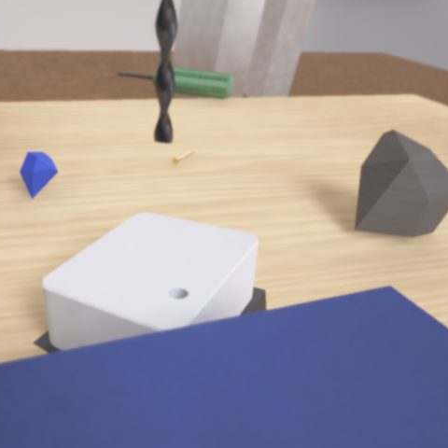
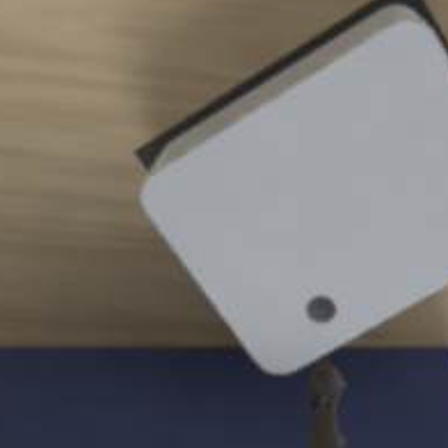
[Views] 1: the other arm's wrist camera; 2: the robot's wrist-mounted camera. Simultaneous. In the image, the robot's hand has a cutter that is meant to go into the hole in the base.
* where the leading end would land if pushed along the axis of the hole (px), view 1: (163, 275)
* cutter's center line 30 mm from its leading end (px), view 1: (166, 10)
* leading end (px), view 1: (163, 141)
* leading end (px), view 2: (327, 369)
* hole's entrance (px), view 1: (177, 292)
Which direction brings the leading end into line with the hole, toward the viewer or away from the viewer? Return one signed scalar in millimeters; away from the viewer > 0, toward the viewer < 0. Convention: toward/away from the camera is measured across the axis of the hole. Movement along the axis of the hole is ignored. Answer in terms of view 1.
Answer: -9.2
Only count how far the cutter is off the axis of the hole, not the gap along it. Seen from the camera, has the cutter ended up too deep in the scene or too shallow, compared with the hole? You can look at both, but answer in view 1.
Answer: Too deep
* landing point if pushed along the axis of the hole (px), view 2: (325, 262)
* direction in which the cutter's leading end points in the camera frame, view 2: [0.00, -0.38, 0.92]
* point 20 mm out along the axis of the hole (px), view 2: (321, 360)
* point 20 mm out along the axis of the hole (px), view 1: (179, 229)
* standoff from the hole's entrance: 41.0 mm
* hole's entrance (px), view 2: (320, 310)
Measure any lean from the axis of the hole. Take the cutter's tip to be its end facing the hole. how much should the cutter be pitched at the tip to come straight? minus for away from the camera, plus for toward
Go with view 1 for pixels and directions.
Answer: +5.1°
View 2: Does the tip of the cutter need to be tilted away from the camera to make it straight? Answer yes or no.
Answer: yes
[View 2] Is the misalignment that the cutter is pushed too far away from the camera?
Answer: No
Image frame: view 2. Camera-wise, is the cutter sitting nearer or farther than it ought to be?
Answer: nearer
